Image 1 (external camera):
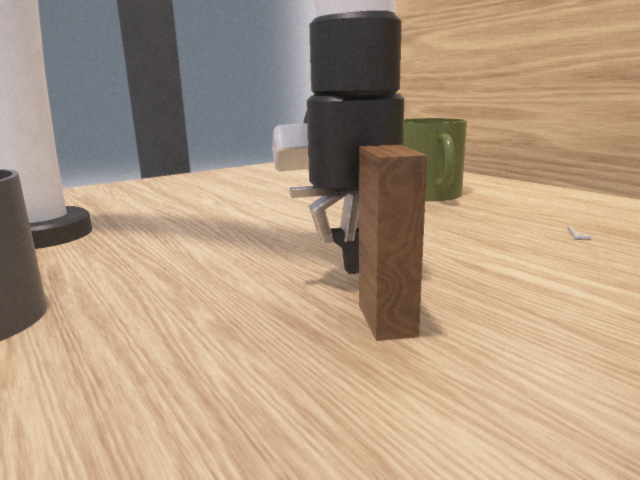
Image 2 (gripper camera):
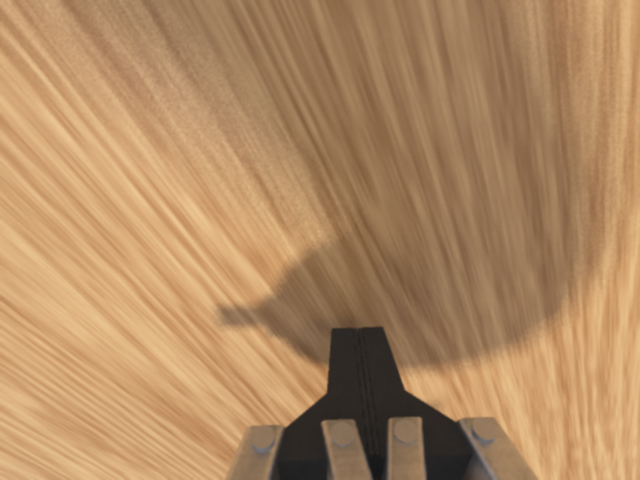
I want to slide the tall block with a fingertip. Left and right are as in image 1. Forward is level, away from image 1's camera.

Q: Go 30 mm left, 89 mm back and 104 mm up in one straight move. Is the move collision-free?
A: No.
